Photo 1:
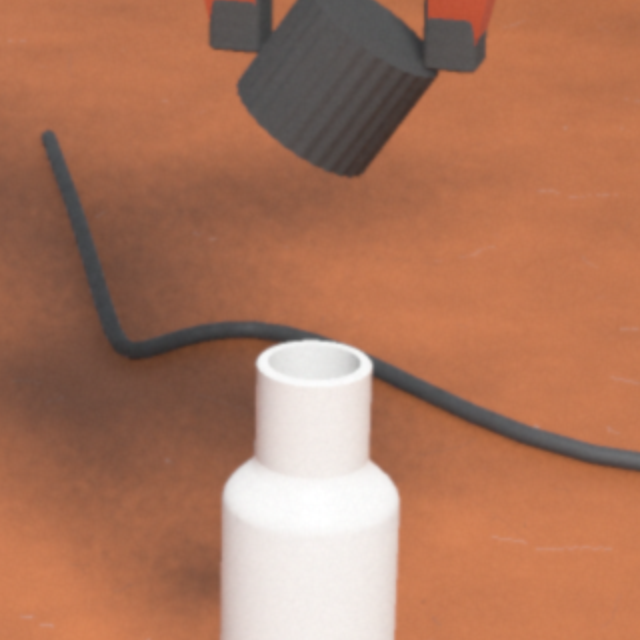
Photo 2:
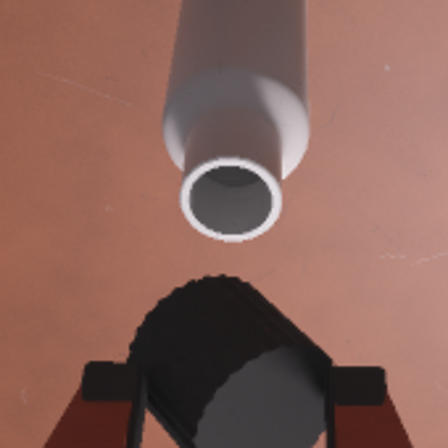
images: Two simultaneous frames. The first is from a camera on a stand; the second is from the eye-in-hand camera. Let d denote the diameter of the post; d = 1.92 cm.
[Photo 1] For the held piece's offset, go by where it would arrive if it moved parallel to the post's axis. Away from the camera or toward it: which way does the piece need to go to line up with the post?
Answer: toward
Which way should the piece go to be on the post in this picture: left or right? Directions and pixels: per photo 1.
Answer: right
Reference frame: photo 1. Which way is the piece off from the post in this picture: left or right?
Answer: left
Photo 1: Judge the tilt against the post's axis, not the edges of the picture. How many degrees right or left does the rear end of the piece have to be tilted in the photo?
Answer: 33° left.
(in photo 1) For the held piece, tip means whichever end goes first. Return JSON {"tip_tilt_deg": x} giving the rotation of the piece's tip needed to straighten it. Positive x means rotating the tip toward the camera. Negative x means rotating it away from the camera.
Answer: {"tip_tilt_deg": 5}
